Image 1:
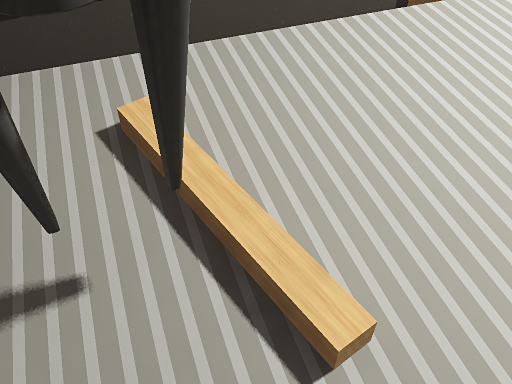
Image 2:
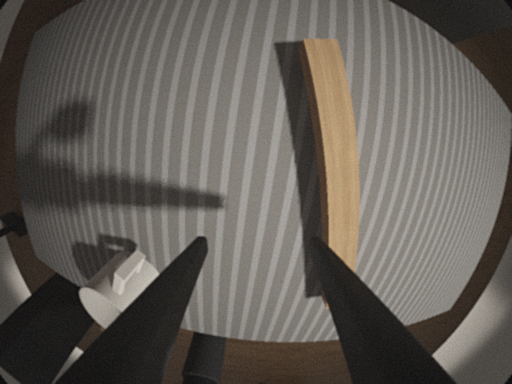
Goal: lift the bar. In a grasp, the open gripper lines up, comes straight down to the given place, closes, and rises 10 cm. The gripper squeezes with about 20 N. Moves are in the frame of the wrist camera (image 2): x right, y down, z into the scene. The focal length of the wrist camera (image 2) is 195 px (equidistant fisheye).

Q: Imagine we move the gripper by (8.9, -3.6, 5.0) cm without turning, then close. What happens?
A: It's held firmly, and lifts cleanly.
